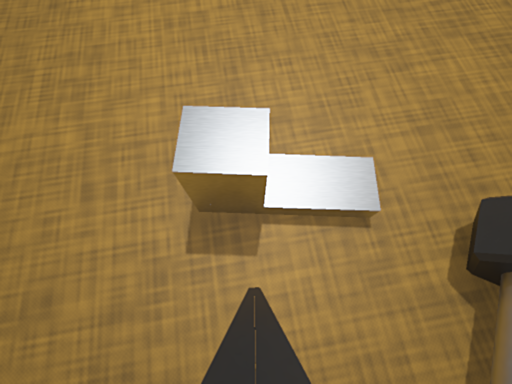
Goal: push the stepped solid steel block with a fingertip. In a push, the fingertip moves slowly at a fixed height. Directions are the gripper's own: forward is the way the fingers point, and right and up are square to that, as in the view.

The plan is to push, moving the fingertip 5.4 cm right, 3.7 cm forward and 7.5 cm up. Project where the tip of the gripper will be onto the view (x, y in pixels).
(332, 156)

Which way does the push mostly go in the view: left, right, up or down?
up

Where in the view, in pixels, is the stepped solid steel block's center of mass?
(257, 173)

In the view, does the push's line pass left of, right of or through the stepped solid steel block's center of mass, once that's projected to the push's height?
Right of it

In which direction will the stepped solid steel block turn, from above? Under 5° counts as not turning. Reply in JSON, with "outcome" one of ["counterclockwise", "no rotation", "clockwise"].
{"outcome": "counterclockwise"}

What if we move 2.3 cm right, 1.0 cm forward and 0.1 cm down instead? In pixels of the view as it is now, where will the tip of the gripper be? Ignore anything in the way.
(293, 282)

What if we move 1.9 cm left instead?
(219, 290)

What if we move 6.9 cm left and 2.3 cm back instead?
(106, 315)

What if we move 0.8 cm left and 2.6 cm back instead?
(237, 315)
